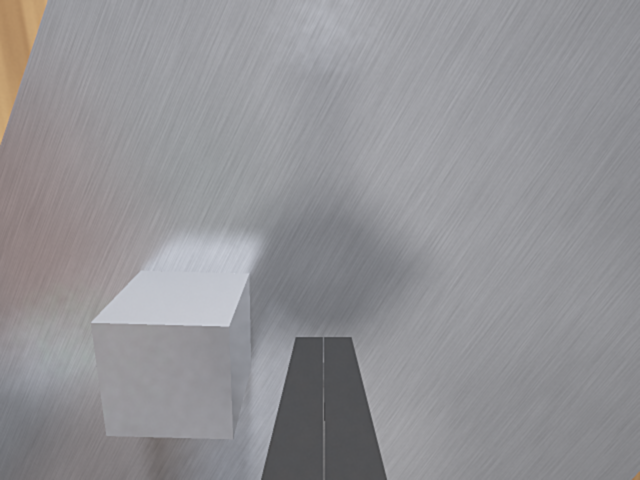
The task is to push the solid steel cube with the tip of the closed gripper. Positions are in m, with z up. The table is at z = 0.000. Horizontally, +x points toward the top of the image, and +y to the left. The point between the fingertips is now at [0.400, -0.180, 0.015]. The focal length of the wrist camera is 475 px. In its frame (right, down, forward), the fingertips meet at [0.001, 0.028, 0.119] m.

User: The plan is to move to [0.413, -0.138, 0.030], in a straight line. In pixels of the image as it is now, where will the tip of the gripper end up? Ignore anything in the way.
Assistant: [128, 340]

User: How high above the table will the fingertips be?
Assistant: 0.030 m

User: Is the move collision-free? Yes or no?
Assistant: No
